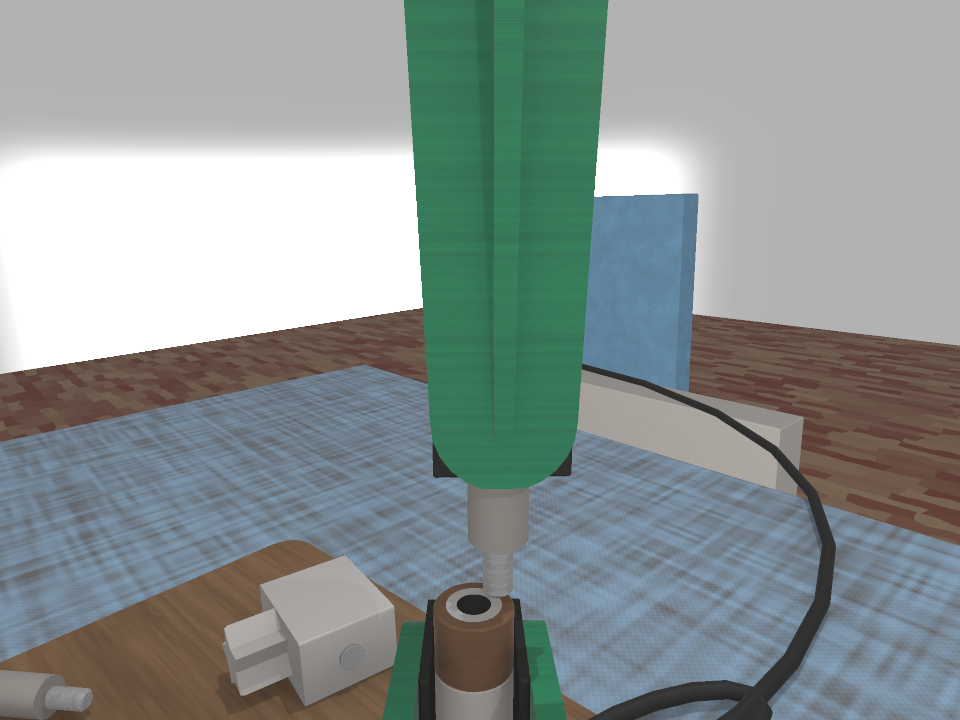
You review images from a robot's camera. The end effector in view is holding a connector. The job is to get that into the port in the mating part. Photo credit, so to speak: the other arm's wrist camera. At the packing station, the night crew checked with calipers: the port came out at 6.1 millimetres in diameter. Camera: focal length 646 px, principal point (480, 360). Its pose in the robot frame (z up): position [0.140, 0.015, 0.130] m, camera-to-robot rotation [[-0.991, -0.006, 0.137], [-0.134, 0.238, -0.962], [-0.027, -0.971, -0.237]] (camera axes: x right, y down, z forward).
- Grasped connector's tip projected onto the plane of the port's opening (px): (497, 592)
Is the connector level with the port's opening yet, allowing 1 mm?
Yes
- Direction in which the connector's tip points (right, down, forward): [0.00, 0.97, 0.24]
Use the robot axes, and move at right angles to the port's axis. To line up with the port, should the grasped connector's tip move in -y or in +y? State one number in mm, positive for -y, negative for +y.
-4
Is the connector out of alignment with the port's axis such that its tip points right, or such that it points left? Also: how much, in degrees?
0.1° right
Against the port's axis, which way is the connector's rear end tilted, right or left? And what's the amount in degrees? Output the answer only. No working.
0.1° left
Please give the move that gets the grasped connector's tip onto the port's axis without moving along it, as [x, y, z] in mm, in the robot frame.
[3.8, 4.1, 0.1]
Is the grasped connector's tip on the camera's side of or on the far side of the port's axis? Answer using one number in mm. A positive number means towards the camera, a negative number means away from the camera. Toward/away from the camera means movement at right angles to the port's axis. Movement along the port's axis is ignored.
-4
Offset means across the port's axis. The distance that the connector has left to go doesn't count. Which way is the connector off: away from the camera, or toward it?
away
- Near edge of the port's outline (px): (473, 615)
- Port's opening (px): (473, 604)
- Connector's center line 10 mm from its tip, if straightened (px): (498, 541)
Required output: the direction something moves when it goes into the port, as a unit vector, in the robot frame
[0.02, 0.00, -1.00]
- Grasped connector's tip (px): (497, 591)
